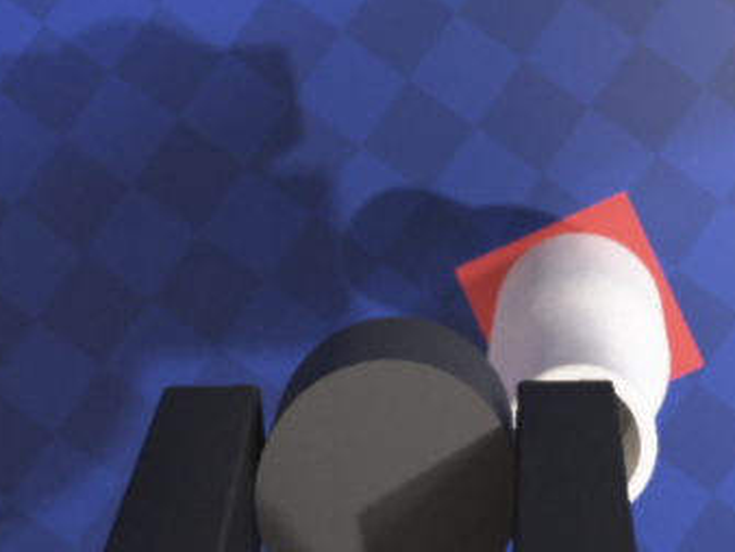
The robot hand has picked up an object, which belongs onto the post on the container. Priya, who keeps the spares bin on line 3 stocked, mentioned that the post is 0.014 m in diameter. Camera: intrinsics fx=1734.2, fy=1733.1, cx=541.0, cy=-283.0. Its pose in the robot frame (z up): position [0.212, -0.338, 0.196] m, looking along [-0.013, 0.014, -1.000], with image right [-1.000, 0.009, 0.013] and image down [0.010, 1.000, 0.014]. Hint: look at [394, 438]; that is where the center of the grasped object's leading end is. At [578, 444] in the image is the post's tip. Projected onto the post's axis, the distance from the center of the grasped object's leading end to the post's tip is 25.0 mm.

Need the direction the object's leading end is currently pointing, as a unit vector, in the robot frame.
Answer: [0.03, 0.08, -1.00]

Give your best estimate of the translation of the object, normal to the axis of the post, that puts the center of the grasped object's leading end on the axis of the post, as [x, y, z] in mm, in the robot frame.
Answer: [-13.9, 9.2, 1.2]

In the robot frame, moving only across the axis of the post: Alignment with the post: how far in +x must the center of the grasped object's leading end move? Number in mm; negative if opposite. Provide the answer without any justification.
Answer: -13.9

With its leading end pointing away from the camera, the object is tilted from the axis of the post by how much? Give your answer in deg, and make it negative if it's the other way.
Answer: 1

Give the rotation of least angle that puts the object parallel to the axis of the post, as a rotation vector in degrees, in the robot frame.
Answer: [0, 4, 0]

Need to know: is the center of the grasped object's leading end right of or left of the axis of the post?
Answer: left

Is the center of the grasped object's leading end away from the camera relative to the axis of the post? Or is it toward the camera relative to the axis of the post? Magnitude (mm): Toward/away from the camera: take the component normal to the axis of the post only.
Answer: toward, 7.1 mm

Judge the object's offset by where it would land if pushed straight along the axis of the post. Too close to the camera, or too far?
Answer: Too close.

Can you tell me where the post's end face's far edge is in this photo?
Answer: [567, 523]

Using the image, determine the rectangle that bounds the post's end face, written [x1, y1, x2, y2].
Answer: [501, 365, 655, 523]

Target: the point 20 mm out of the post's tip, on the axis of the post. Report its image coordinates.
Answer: [578, 535]

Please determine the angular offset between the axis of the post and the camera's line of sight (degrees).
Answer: 19 deg

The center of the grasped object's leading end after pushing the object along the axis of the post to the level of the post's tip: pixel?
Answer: [423, 340]

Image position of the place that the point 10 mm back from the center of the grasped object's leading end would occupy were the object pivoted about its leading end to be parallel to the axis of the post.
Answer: [379, 488]
